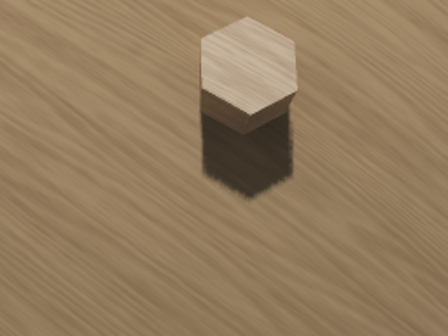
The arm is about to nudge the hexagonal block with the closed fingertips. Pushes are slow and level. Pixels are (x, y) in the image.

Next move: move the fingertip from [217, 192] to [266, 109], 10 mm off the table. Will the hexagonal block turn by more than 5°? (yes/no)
yes
